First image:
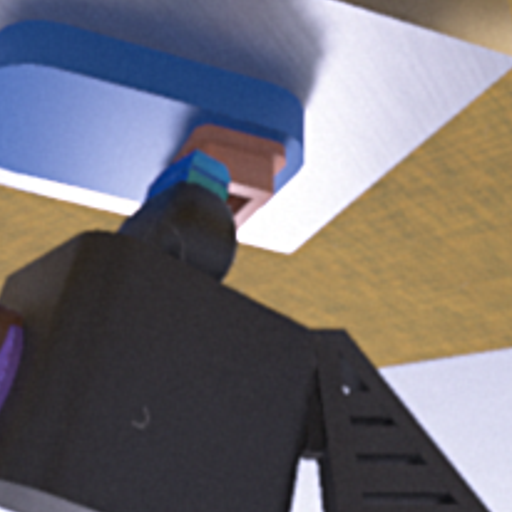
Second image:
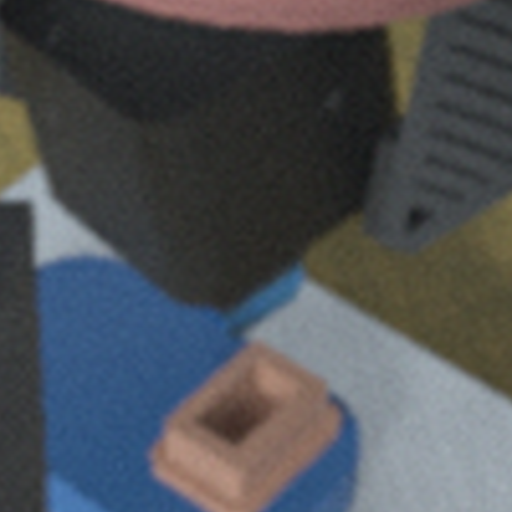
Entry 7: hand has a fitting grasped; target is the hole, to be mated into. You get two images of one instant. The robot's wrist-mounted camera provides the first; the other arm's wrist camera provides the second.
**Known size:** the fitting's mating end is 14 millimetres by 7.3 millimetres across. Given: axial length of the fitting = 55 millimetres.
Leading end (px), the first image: [192, 168]
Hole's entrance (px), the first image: [217, 210]
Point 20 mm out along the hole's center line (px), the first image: [212, 315]
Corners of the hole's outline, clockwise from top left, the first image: [213, 187], [253, 198], [221, 231], [184, 222]
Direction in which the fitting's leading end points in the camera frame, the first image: [0.27, -0.81, 0.51]
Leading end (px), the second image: [253, 309]
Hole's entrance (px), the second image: [248, 403]
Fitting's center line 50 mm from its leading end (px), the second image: [193, 29]
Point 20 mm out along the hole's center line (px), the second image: [251, 304]
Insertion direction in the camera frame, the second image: [-0.03, 0.68, 0.73]
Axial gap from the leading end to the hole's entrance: 1.1 mm
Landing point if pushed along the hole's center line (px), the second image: [253, 314]
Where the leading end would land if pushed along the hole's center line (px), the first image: [192, 162]
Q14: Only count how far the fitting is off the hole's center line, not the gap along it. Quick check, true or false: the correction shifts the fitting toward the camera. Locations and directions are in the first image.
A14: False
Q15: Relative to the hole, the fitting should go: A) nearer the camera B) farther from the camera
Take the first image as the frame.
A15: B
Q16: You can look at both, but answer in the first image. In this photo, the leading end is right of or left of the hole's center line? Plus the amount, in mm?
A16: Left, 4.7 mm
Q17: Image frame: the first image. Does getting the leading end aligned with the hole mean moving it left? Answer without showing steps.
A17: No
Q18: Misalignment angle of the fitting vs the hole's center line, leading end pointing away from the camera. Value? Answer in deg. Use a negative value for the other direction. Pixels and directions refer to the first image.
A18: -1
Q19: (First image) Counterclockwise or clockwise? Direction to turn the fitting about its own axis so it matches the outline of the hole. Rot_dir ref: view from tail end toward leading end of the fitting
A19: Counterclockwise
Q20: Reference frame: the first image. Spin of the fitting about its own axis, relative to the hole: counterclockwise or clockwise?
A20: Clockwise
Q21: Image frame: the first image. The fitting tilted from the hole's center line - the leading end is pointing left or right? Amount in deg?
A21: Right, 10°
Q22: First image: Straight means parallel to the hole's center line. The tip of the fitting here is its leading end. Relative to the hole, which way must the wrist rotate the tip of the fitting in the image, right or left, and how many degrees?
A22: Left, 10 degrees
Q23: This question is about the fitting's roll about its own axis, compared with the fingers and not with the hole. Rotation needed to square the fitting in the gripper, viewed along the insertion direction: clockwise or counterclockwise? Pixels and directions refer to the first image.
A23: Counterclockwise
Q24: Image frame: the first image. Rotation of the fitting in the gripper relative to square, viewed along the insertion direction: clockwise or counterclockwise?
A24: Clockwise
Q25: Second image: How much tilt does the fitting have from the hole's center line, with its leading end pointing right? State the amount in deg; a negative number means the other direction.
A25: 10
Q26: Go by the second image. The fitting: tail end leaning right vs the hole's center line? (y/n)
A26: No
